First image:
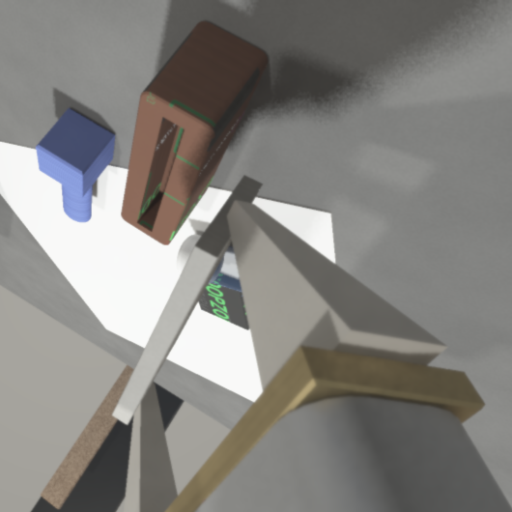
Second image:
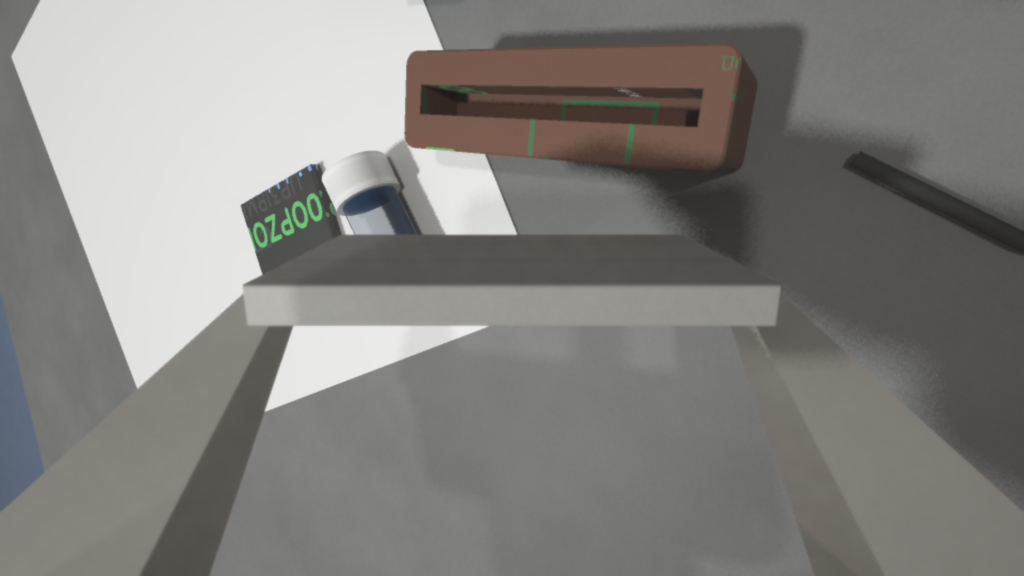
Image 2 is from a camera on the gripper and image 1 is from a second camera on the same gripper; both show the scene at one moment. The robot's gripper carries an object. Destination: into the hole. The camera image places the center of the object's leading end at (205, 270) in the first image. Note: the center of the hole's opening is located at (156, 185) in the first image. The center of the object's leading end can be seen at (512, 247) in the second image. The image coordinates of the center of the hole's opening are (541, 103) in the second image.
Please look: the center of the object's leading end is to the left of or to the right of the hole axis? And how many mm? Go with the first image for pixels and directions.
Right, 28.5 mm
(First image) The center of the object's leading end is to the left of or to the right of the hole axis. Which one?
Right
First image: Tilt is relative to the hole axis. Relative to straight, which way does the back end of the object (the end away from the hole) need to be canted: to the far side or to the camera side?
Far side
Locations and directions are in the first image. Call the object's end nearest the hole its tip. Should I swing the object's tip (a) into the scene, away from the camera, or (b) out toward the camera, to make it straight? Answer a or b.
b
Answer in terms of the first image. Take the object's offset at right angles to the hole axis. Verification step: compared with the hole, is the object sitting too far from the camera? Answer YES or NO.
NO
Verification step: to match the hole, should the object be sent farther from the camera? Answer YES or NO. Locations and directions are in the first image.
YES
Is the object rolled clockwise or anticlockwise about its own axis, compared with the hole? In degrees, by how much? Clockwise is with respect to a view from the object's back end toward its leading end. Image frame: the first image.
Anticlockwise, 4°
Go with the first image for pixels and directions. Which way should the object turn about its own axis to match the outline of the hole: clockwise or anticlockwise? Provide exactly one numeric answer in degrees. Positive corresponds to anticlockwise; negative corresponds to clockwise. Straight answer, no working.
-4
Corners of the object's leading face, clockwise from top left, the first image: (244, 174), (263, 183), (175, 343), (162, 335)
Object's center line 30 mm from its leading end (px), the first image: (169, 328)
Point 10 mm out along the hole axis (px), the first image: (140, 206)
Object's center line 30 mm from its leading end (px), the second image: (512, 286)
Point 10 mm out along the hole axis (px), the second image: (519, 97)
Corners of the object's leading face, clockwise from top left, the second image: (341, 234), (682, 234), (679, 261), (344, 261)
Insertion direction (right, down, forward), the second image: [0.49, -0.18, 0.85]
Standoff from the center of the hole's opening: 19.9 mm
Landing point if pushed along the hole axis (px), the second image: (555, 238)
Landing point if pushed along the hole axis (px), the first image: (237, 221)
